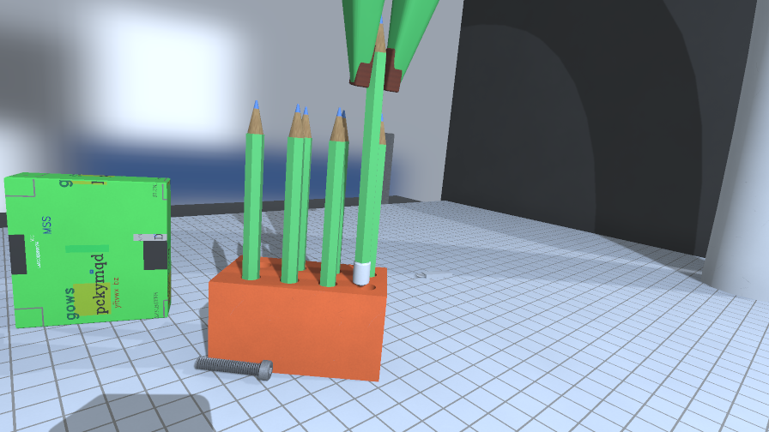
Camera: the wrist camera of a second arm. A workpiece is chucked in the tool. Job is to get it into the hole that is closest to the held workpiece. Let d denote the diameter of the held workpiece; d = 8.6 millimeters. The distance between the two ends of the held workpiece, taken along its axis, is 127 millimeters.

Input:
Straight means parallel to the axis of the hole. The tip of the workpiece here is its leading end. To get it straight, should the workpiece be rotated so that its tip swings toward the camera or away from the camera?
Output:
Toward the camera

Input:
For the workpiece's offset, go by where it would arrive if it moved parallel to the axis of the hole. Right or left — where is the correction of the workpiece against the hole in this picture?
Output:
Right

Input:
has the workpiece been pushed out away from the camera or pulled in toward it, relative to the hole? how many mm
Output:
pushed out away from the camera, 3.8 mm

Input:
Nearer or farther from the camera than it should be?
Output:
farther

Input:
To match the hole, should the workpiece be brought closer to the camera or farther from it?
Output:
Closer
